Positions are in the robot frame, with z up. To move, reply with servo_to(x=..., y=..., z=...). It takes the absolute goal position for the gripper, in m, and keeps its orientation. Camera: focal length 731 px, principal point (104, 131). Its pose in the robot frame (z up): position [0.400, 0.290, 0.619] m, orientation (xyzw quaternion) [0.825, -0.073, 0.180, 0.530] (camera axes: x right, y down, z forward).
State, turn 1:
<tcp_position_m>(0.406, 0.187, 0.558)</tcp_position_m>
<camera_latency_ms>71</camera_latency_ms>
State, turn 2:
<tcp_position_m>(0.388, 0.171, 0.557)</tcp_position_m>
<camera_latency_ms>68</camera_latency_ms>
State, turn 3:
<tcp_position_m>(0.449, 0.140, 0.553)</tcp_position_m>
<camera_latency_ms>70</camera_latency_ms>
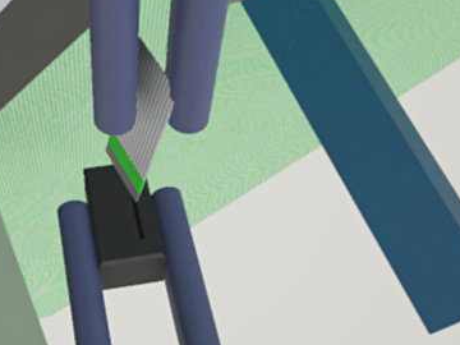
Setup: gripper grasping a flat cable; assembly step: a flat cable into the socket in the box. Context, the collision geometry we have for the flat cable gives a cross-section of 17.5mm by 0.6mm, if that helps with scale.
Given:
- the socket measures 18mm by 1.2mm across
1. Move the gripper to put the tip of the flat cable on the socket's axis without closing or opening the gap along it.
servo_to(x=0.454, y=0.140, z=0.551)

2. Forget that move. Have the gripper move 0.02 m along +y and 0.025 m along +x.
servo_to(x=0.474, y=0.160, z=0.553)

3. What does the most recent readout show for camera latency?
70 ms

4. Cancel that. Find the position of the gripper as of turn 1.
(0.406, 0.187, 0.558)
